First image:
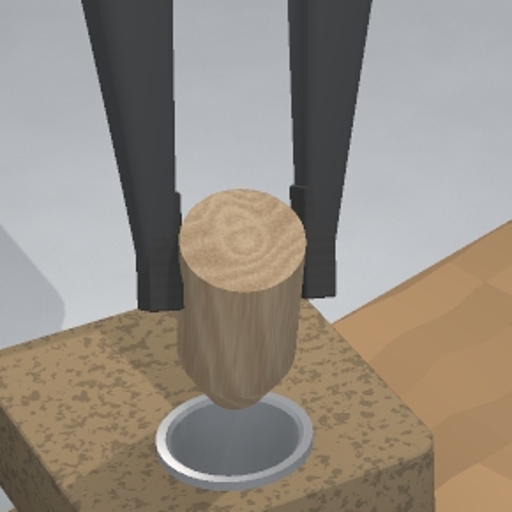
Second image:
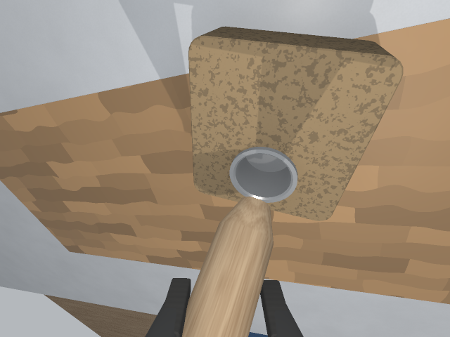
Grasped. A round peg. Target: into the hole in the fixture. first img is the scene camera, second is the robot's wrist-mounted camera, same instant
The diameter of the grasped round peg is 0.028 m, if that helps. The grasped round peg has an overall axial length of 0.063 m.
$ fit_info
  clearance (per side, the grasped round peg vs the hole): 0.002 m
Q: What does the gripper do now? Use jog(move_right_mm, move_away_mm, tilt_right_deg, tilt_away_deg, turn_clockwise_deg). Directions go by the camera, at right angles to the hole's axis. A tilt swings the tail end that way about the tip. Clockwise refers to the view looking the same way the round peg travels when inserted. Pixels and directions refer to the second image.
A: jog(0.1, -2.9, 5, -24, 0)
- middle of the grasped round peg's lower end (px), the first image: (234, 382)
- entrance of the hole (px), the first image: (234, 434)
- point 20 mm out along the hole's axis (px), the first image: (229, 369)
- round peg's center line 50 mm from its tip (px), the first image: (241, 271)
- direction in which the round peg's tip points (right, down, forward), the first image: [-0.20, 0.53, 0.82]
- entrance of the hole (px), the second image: (262, 178)
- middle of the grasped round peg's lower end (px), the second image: (255, 203)
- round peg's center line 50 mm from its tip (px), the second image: (220, 308)
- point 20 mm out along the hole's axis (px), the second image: (256, 202)
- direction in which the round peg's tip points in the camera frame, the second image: [0.36, -0.82, 0.44]
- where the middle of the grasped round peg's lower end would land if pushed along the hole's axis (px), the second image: (261, 181)
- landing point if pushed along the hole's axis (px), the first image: (239, 440)
